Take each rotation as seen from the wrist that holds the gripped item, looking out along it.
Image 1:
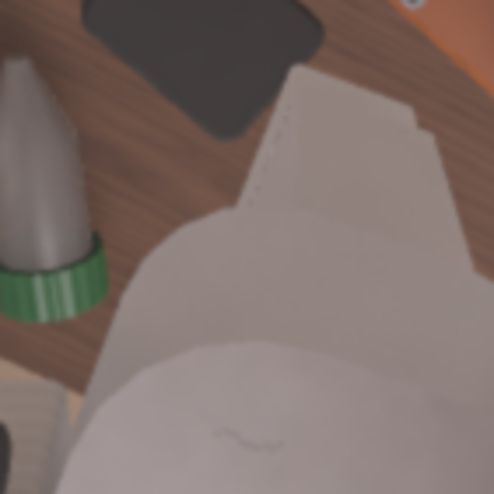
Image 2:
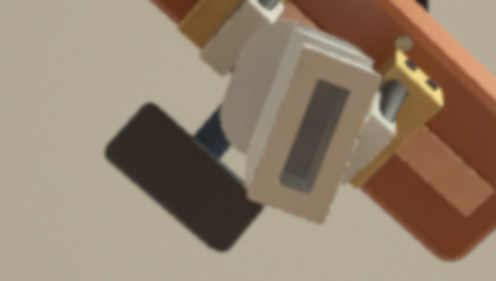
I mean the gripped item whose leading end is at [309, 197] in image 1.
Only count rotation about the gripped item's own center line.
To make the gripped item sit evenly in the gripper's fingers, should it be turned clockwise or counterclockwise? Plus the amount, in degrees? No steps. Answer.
21 degrees counterclockwise
